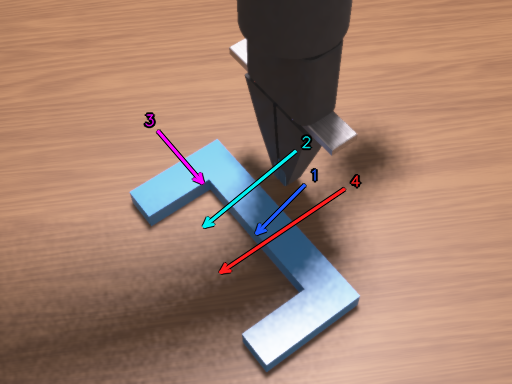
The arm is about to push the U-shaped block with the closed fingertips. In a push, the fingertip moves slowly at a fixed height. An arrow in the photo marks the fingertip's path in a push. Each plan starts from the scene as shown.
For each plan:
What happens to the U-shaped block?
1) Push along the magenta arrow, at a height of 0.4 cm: It slides along with almost no turn.
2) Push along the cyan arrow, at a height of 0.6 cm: It slides, and turns counterclockwise by about 30° (seen from above).
